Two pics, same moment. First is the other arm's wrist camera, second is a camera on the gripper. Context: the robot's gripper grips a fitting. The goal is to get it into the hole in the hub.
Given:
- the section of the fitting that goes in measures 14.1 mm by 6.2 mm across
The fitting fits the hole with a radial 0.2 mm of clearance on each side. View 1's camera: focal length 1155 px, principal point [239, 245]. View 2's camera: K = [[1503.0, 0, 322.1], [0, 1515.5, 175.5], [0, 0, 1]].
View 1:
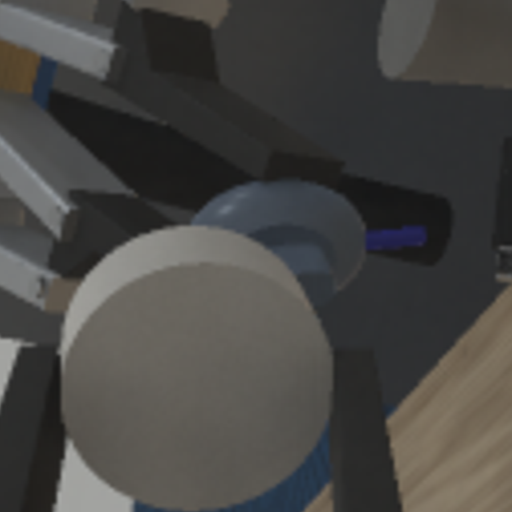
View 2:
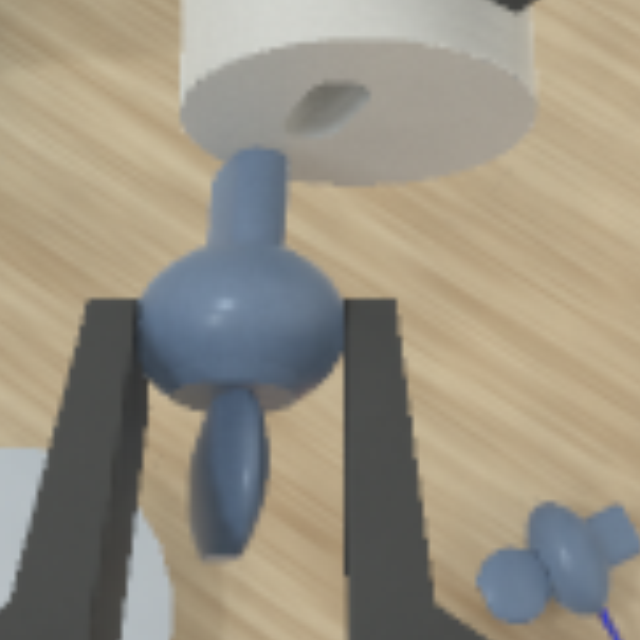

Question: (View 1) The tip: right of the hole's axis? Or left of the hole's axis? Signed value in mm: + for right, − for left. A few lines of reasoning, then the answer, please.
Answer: Tip at [291, 292], hole at [180, 320]
Gap along the axis ≈ 0.4 mm
Pushed straight in, it lands at [291, 293]
Its miss has a component of 113.9 px right
Scale that way ≈ 6.78 px/mm
Offset = 113.9 / 6.78 = 16.8 mm
Final answer: 16.8
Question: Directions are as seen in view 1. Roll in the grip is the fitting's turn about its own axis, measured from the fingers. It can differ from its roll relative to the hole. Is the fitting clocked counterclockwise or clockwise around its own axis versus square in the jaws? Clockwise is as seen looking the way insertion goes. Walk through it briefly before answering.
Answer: Across its tip, its midline runs from [246, 296] to [335, 287]
Square in the fingers, that would run from [249, 281] to [332, 302]
So it's rolled about 22° clockwise
Final answer: Clockwise
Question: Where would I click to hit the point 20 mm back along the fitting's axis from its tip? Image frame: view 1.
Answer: [274, 243]
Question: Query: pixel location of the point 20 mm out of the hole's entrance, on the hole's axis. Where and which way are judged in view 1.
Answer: [170, 273]
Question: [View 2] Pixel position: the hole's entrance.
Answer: [325, 111]
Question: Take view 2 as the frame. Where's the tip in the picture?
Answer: [250, 168]
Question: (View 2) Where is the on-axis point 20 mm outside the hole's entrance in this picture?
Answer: [325, 298]
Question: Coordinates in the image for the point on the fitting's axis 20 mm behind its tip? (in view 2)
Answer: [237, 343]
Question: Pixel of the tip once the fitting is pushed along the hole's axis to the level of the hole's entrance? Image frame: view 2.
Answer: [250, 165]
